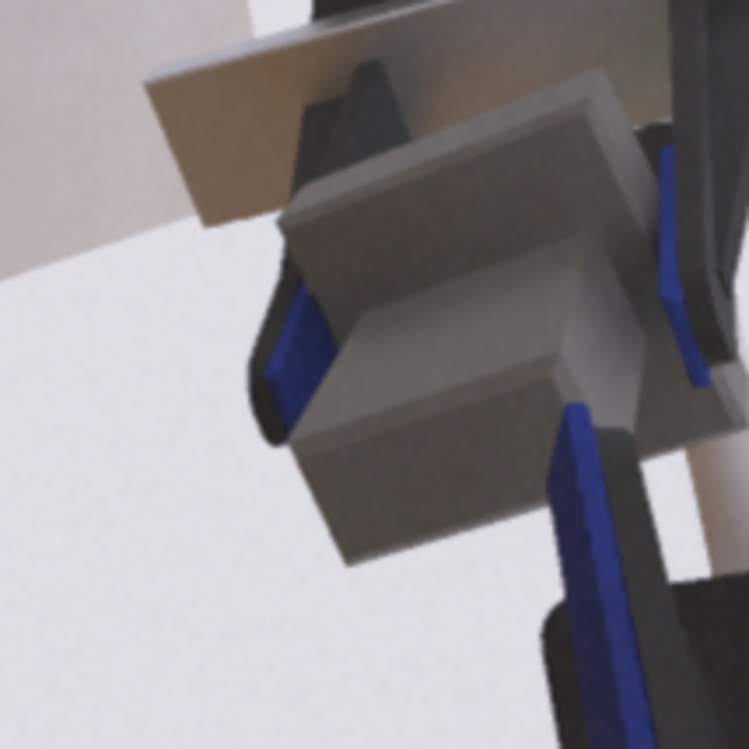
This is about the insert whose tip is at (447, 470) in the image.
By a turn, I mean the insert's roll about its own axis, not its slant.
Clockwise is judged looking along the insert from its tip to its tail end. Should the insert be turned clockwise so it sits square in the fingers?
Yes
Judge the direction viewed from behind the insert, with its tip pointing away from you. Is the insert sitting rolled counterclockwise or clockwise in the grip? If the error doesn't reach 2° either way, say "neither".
Clockwise
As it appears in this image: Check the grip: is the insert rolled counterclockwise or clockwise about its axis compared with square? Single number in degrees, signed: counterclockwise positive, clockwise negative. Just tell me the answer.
8
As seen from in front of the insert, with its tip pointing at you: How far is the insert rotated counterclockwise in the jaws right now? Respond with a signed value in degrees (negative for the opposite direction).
8
